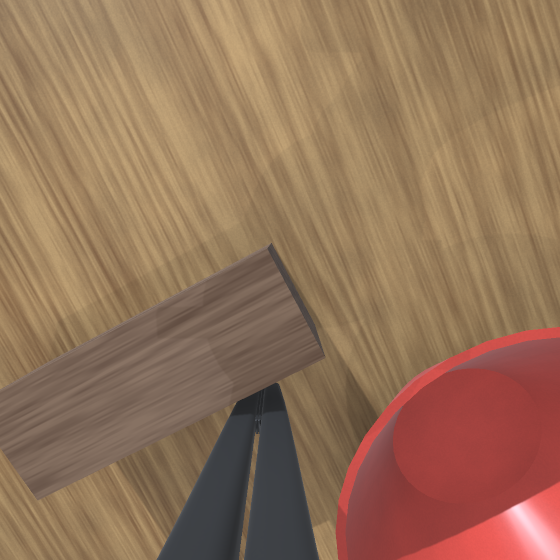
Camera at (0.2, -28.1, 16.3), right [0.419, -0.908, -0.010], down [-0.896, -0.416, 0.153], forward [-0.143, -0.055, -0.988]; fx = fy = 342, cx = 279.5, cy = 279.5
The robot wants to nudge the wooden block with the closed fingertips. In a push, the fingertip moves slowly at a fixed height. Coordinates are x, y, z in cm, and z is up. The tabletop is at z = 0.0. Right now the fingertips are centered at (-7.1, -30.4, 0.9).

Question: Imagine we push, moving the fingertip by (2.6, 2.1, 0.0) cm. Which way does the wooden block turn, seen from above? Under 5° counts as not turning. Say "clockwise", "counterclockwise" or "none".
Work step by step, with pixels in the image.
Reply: The push goes from (263, 386) to (244, 322).
In the image, it goes mostly up.
The center of mass is at (165, 360). Projected to the push's height, it's at (174, 349).
The push's line passes right of the center of mass.
Pushing up, right of the center of mass, turns it counterclockwise.
Answer: counterclockwise

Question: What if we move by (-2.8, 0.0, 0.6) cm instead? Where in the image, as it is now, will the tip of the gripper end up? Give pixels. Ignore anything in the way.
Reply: (238, 441)

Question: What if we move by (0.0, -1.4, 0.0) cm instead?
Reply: (290, 398)
